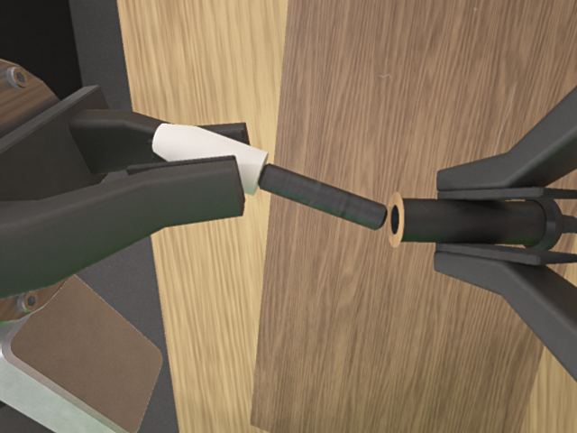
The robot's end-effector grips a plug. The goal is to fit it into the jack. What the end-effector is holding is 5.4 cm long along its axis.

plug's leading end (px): (383, 219)
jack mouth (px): (395, 219)
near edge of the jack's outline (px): (399, 219)
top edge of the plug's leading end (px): (386, 210)
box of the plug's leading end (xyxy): [379, 210, 387, 228]
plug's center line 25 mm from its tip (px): (281, 182)
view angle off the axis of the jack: 73°
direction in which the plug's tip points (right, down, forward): [0.94, 0.34, 0.02]
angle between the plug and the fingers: 25°
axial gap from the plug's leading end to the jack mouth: 3 mm
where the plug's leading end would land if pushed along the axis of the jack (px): (394, 219)
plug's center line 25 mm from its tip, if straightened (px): (275, 216)
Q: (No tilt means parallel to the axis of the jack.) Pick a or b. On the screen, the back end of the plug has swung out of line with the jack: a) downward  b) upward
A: b
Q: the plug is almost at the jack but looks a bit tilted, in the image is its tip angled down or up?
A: its tip is angled down.
